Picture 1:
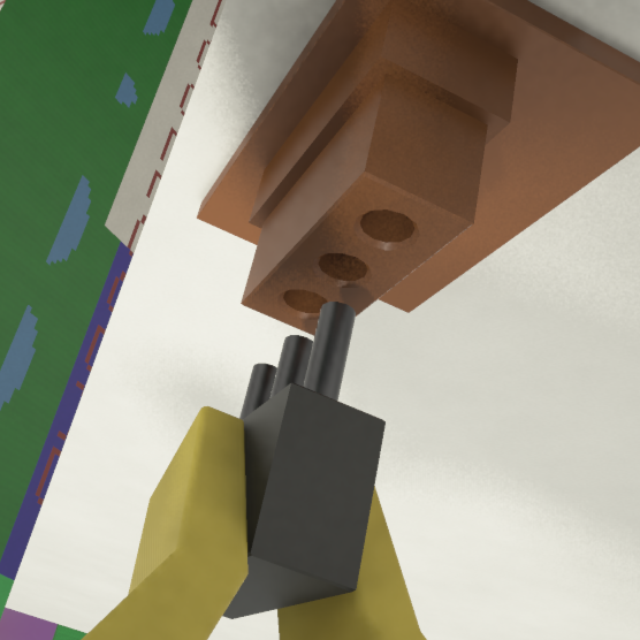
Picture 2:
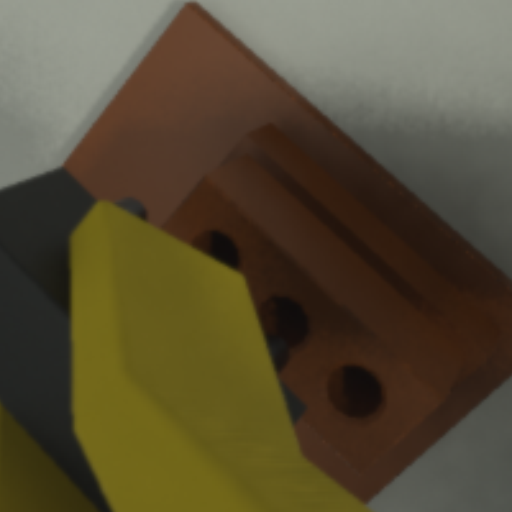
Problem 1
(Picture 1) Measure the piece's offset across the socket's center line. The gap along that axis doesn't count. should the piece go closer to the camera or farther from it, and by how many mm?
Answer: closer to the camera, 10 mm

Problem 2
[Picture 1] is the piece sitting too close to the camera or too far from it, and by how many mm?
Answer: too far from the camera, 10 mm

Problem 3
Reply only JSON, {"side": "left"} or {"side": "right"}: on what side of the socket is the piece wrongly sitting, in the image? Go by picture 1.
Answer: {"side": "left"}

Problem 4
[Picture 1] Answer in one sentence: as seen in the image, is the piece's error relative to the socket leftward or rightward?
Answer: Its error is leftward.
